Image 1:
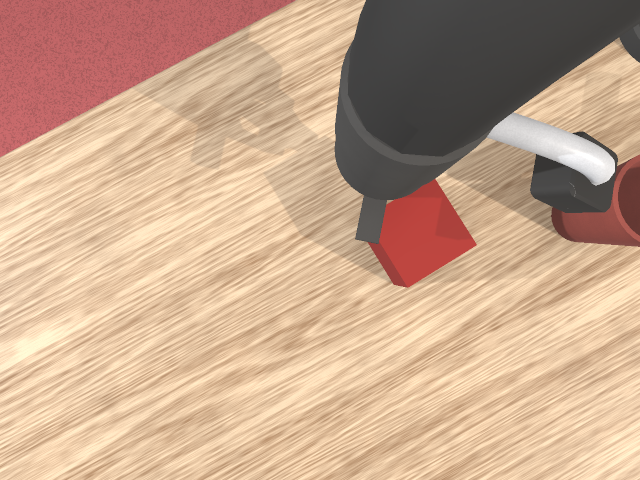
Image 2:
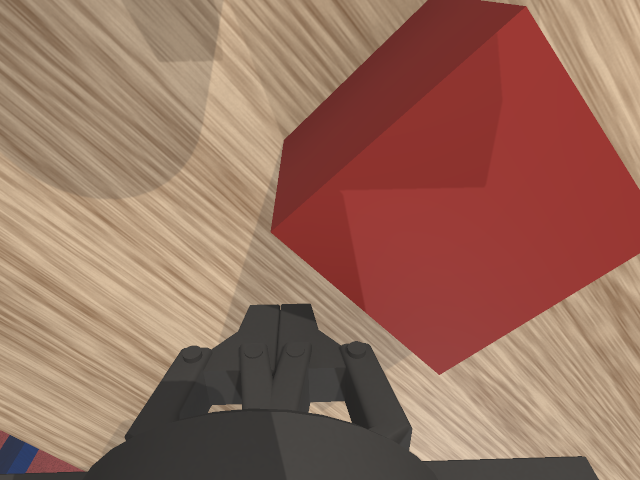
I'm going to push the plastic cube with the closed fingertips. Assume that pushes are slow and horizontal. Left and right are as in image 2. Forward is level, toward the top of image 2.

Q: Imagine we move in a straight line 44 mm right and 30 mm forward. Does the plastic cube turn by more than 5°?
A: Yes.
